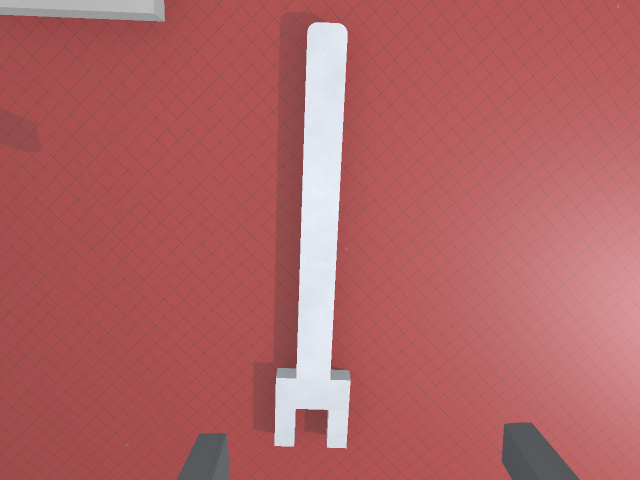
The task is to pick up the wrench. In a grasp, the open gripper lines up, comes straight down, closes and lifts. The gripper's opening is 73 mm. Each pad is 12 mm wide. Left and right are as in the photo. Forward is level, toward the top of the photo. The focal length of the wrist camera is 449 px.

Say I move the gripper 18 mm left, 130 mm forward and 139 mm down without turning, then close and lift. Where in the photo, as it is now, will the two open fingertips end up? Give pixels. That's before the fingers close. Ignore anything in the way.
[233, 39] and [378, 33]

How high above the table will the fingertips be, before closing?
5 mm

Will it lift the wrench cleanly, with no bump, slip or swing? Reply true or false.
false
